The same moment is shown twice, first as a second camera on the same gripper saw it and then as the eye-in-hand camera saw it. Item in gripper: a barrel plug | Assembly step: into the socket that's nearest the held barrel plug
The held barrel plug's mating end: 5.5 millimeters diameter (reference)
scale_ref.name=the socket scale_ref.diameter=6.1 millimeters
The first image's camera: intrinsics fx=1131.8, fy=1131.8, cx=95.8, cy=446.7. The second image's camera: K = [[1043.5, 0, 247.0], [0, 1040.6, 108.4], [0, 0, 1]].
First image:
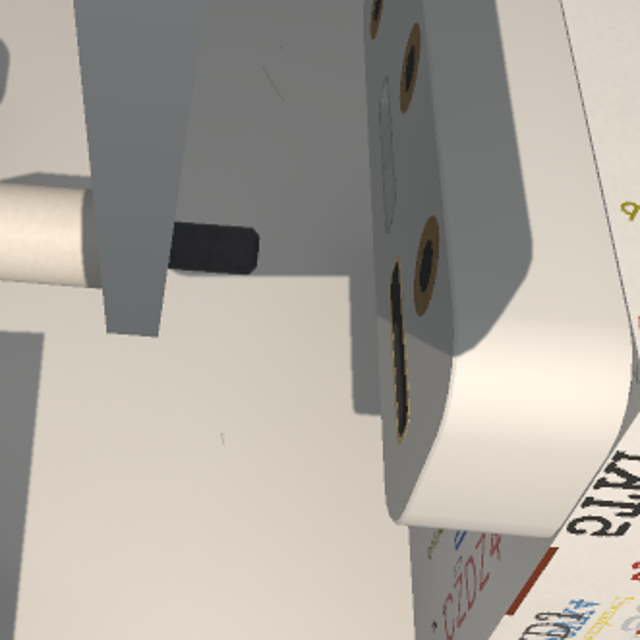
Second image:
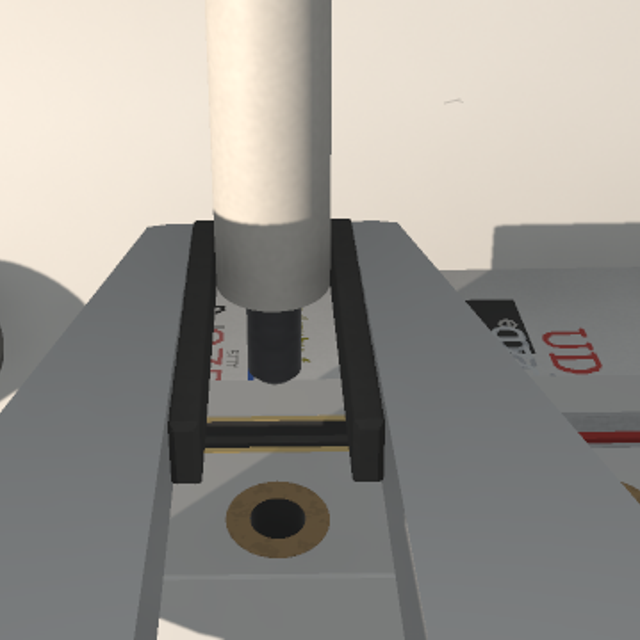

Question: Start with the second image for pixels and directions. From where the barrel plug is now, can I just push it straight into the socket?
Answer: Yes. It's lined up and straight, so push it straight in.
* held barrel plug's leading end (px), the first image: [257, 252]
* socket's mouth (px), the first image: [426, 266]
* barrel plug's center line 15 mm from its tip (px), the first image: [127, 241]
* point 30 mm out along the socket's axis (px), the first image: [164, 245]
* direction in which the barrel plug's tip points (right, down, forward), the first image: [0.99, 0.09, -0.06]
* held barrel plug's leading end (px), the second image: [274, 373]
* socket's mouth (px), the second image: [277, 518]
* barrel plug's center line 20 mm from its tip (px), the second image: [271, 199]
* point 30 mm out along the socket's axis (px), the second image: [273, 282]
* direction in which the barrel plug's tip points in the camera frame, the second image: [0.02, 0.93, 0.37]
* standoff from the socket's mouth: 19 mm
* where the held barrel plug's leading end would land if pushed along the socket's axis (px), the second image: [277, 518]
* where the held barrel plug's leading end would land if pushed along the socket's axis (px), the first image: [426, 265]
